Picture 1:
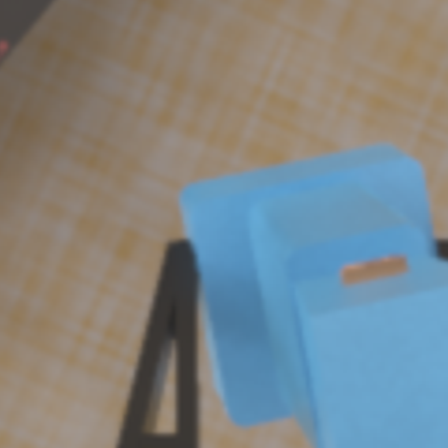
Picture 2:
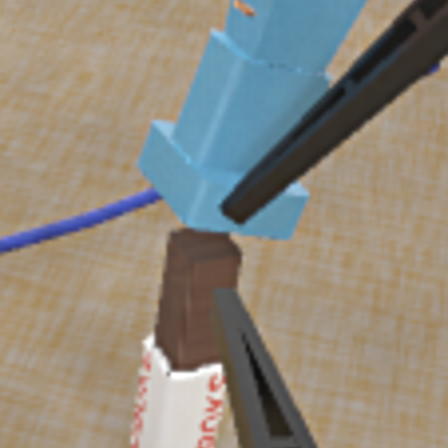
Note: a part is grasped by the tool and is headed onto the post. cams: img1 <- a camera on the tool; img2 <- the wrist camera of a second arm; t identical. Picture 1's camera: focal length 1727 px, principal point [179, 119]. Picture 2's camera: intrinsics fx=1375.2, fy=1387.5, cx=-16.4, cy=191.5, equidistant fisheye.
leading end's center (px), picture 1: [307, 271]
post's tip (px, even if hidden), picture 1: [301, 274]
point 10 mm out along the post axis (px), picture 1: [308, 269]
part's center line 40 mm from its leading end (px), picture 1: [410, 397]
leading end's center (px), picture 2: [212, 202]
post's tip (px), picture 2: [205, 243]
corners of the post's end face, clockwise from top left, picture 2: [166, 231], [217, 221], [245, 254], [193, 265]
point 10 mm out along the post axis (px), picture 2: [213, 194]
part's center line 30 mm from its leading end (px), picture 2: [277, 42]
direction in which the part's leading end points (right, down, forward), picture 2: [-0.30, 0.86, 0.40]
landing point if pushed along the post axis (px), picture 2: [206, 243]
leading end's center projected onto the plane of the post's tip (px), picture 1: [301, 274]
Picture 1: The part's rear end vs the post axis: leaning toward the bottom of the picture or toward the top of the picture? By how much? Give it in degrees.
down, 16°
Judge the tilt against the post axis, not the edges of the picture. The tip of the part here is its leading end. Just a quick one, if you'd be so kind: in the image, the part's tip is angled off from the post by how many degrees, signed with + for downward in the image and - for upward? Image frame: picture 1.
-16°
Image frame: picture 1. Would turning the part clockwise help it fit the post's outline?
No.
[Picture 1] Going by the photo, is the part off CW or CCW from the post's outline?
It's off 3° CW.
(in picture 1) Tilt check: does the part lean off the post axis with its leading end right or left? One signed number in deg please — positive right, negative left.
-7
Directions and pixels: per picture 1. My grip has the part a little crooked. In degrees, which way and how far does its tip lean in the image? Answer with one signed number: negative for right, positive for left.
7°
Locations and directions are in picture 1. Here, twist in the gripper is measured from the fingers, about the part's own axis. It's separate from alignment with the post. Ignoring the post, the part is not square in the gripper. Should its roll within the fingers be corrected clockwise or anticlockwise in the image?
Clockwise
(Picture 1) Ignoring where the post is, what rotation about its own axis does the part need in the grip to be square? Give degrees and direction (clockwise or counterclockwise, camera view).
11° clockwise
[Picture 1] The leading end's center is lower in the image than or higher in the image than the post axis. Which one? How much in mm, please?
lower, 0.1 mm
